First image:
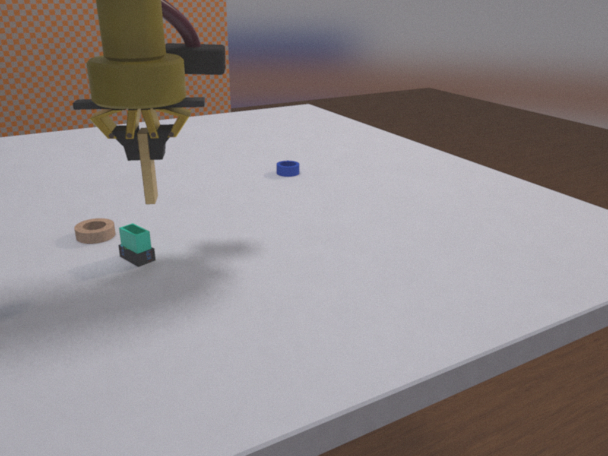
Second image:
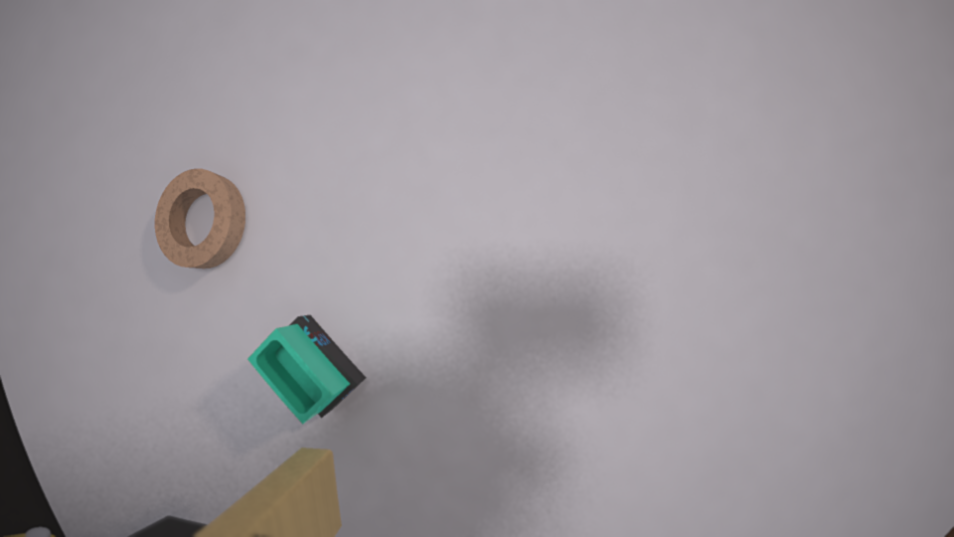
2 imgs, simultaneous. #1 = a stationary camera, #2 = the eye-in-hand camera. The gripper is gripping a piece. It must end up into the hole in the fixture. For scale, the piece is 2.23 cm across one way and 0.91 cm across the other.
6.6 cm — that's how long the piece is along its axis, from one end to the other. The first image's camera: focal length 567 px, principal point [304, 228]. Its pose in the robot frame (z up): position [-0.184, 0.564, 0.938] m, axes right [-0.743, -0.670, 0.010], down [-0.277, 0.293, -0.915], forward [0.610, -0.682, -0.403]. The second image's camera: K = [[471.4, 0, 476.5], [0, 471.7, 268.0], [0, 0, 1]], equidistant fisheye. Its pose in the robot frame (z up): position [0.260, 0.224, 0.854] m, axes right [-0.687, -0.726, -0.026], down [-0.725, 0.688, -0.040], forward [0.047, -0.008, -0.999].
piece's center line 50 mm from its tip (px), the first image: [146, 148]
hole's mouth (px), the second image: [288, 377]
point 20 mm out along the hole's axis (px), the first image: [131, 210]
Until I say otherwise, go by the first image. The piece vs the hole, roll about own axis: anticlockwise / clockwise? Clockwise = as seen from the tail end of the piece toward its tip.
clockwise
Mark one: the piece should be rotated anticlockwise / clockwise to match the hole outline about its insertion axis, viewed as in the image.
anticlockwise
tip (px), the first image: [151, 200]
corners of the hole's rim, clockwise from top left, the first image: [121, 227], [132, 223], [146, 231], [135, 234]
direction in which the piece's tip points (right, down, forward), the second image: [0.03, 0.03, 1.00]
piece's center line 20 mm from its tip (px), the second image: [290, 523]
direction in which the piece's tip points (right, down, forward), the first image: [0.00, 0.91, 0.41]
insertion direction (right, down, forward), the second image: [0.03, 0.04, 1.00]
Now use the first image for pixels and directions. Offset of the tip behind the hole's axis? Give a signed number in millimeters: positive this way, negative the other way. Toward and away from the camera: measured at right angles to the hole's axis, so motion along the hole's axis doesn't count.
-26
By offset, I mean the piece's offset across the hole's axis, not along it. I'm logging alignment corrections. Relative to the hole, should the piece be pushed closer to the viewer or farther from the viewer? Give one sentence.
It should be pushed farther from the viewer.
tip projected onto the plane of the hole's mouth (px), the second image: [359, 442]
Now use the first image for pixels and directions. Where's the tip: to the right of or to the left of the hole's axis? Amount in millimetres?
right, 19 mm
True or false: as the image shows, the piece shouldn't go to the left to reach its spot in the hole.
False
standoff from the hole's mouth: 38 mm
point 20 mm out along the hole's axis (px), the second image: [261, 388]
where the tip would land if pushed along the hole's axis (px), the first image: [155, 237]
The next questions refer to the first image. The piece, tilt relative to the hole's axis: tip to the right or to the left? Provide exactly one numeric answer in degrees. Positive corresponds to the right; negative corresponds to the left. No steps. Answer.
1
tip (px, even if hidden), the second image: [320, 488]
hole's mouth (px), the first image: [134, 229]
